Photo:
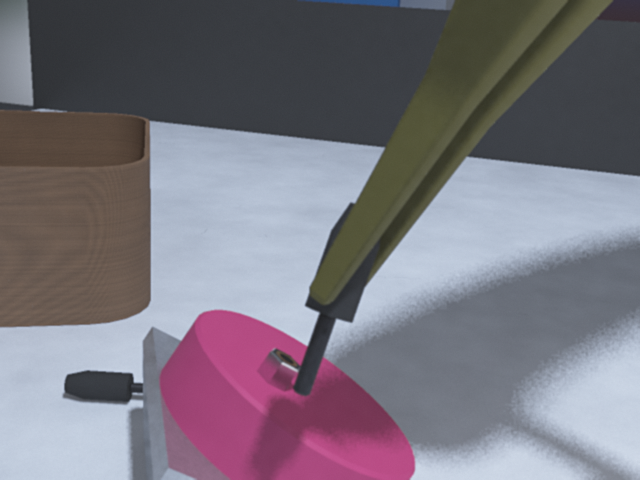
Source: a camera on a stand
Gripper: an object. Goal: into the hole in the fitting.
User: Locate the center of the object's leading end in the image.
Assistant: (300, 393)
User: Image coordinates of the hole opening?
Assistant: (286, 358)
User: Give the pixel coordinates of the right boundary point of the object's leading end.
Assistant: (306, 396)
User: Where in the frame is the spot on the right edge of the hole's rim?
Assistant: (293, 363)
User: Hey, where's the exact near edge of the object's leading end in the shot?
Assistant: (299, 394)
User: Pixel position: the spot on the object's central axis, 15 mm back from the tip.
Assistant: (323, 327)
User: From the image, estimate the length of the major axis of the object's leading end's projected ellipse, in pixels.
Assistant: 13 px
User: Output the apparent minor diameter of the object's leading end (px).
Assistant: 3 px
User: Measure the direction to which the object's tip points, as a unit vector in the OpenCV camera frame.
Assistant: [-0.33, 0.94, -0.01]
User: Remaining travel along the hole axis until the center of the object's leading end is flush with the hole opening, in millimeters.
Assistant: 10 mm
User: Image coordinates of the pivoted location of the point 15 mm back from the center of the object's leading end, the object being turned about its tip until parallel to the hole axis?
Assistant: (340, 337)
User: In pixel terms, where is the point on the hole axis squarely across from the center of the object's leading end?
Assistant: (306, 330)
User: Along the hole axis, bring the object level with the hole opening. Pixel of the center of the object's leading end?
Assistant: (274, 430)
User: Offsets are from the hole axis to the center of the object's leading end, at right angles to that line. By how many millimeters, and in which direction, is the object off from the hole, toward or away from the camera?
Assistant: 50 mm toward the camera
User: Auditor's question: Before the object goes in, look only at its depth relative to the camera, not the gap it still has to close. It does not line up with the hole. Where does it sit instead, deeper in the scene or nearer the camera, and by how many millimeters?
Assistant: Nearer the camera, 50 mm
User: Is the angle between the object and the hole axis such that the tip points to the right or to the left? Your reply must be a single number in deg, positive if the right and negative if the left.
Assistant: 16
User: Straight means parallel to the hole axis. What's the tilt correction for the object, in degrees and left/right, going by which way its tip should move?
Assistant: 16° left
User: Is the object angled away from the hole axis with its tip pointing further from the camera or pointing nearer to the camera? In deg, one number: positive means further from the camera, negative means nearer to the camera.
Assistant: -6
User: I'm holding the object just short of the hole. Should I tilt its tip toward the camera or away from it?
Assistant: Away from the camera.
